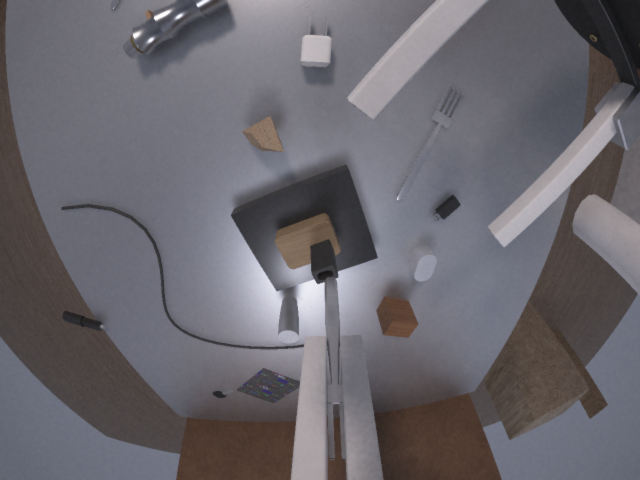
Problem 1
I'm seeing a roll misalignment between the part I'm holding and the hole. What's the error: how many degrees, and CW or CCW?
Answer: 18.7° CW
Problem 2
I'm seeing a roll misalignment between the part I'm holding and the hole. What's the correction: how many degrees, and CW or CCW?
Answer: 18.7° CCW
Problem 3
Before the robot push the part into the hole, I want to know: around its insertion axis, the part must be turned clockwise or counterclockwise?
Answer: Counterclockwise
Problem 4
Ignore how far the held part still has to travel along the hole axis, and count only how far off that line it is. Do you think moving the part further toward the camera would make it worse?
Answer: Yes
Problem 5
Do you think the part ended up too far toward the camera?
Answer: Yes
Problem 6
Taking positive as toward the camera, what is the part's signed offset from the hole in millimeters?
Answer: +11 mm
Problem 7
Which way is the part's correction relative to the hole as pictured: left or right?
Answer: Left
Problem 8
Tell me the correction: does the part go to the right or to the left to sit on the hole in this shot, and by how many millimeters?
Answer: To the left, 4 millimeters
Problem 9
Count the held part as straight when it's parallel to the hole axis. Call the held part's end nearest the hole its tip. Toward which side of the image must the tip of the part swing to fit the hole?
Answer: Left
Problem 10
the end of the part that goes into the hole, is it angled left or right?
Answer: right
